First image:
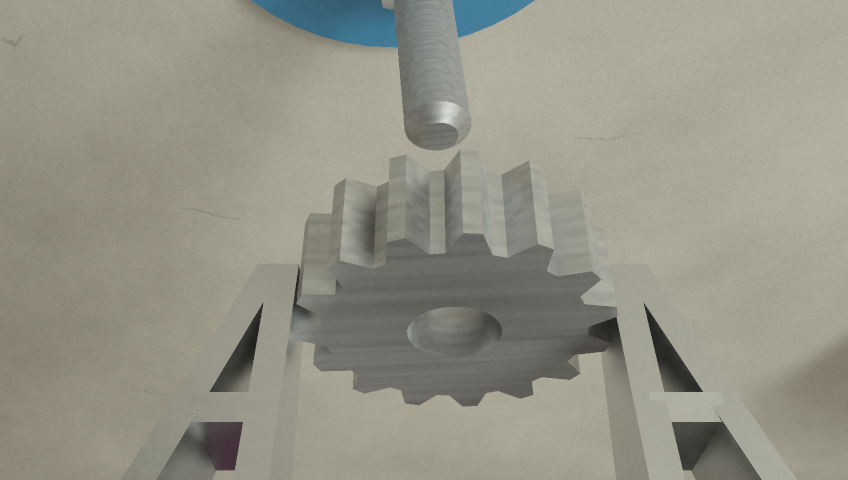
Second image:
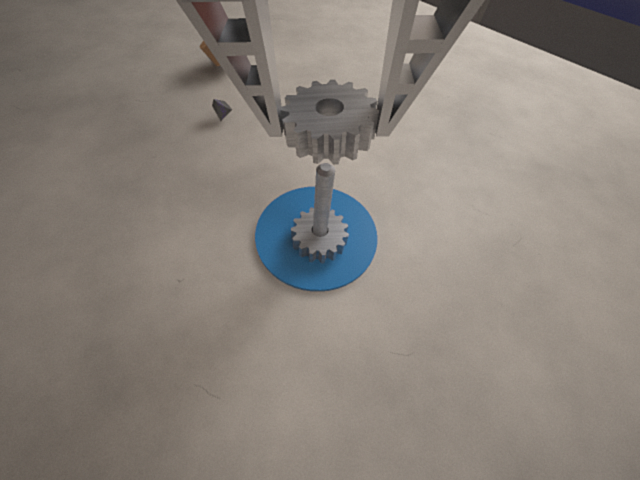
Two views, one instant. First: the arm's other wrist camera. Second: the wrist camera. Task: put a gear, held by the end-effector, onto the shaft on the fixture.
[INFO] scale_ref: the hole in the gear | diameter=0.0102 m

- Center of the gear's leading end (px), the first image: (452, 254)
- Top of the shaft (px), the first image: (439, 136)
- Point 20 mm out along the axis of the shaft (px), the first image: (454, 261)
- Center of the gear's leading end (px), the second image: (329, 132)
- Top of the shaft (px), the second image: (326, 166)
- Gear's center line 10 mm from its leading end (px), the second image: (329, 108)
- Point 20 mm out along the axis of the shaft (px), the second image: (329, 127)
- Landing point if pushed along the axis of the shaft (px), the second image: (325, 168)
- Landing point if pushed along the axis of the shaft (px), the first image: (439, 141)
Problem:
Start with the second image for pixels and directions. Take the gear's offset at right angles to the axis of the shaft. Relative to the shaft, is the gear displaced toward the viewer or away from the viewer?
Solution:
Toward the viewer
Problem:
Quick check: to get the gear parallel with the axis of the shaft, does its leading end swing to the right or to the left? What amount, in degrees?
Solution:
Left, 4.2 degrees
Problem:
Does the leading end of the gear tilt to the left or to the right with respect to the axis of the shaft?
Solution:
Right
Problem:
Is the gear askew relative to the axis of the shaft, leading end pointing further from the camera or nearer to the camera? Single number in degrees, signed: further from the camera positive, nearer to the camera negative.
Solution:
0.9
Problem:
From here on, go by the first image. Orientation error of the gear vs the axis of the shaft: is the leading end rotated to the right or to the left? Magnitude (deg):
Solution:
Right, 4.3 degrees
